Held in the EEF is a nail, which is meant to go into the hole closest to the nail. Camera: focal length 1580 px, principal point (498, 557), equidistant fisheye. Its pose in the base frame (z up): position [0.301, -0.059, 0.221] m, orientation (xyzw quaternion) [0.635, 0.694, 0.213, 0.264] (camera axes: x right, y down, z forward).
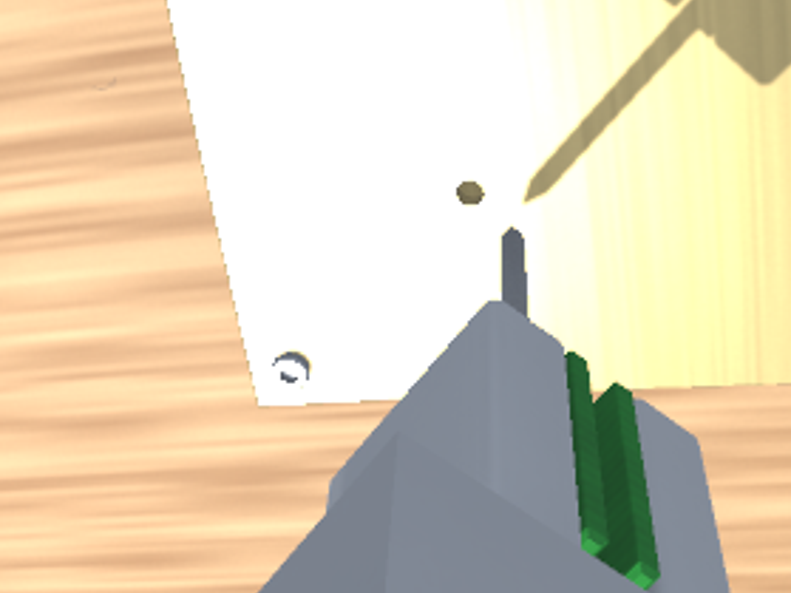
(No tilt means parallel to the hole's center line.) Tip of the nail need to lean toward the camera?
Yes

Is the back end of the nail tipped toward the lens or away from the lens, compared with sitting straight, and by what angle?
Toward the lens, 6°

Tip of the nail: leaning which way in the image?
Left

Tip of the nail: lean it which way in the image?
Right

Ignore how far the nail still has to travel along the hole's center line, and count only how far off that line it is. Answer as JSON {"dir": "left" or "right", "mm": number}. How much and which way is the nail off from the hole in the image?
{"dir": "right", "mm": 5}

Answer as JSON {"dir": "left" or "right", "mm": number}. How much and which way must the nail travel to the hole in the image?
{"dir": "left", "mm": 5}

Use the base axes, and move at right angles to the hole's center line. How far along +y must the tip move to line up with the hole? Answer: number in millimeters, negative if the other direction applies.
-5

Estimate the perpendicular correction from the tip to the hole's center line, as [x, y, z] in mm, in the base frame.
[-2.2, -5.0, 0.0]

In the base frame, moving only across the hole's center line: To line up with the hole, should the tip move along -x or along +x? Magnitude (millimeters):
-x, 2 mm

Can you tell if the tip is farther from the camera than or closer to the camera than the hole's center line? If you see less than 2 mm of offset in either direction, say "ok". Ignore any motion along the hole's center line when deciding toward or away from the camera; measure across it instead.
ok

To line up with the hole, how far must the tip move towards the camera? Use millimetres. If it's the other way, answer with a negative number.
+1

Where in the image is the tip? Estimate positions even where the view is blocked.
(511, 227)

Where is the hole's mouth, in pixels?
(470, 193)

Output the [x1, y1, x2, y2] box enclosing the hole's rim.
[456, 180, 484, 205]

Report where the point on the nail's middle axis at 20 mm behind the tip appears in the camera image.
(514, 303)

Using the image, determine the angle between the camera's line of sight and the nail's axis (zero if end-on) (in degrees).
22 degrees

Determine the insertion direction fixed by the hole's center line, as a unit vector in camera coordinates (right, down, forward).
[0.10, -0.63, 0.77]

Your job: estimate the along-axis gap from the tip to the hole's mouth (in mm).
3 mm

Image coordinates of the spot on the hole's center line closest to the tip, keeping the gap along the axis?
(467, 205)

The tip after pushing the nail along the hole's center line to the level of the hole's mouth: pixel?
(513, 215)
